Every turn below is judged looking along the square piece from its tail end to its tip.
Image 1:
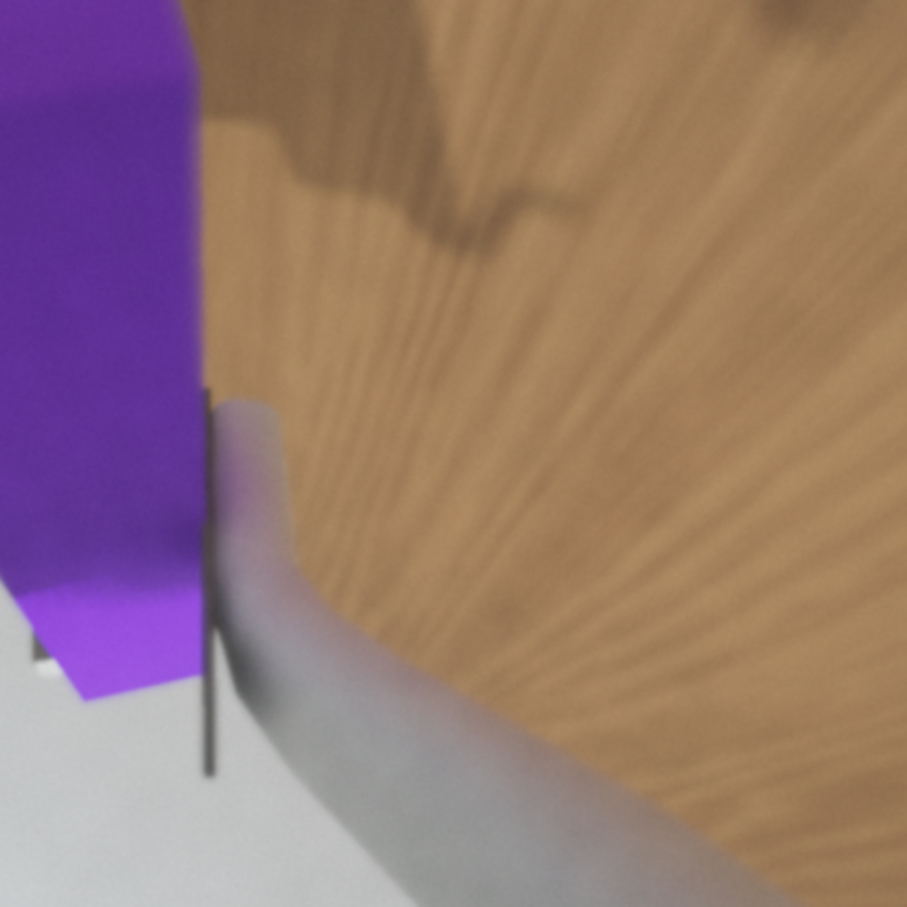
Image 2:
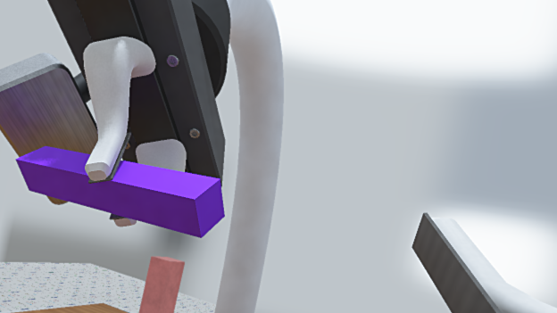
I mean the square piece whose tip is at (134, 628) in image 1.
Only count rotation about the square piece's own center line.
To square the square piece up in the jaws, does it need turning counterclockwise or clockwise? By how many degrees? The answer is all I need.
12° clockwise
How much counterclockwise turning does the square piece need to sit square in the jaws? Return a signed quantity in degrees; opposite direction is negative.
-12
